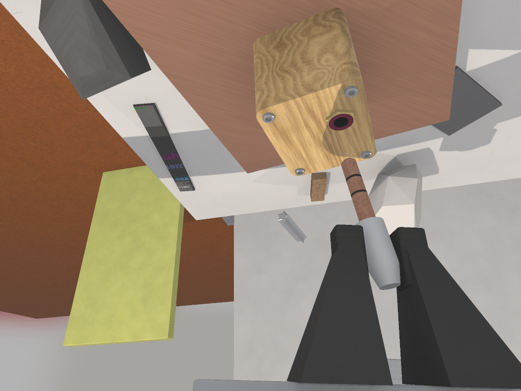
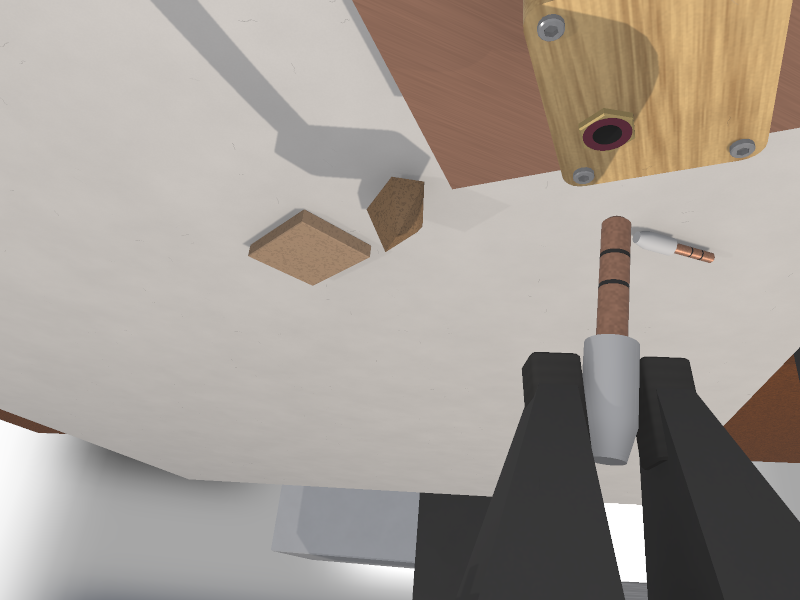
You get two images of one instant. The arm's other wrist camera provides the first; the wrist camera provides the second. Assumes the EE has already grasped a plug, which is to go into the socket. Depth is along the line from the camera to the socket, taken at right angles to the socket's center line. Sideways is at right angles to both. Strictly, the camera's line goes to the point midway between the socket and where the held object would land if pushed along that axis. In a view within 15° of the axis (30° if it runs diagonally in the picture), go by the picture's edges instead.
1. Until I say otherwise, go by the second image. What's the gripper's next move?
Tilt the plug's tail end 6 degrees right, pivoting on its tip. Move the plug 2.4 mm towards the camera. Then guide it straight in.
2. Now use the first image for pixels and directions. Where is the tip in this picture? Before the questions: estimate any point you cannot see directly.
(347, 161)
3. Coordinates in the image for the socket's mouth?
(341, 122)
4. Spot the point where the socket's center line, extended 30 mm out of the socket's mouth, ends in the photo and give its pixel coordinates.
(352, 176)
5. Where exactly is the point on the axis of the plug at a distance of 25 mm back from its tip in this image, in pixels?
(365, 212)
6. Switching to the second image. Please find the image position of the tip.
(616, 221)
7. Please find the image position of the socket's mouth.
(607, 134)
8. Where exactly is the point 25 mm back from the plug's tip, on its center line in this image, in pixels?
(612, 322)
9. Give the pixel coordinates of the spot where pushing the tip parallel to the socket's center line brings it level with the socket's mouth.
(609, 141)
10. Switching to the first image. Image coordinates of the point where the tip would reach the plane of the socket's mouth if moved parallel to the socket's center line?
(339, 119)
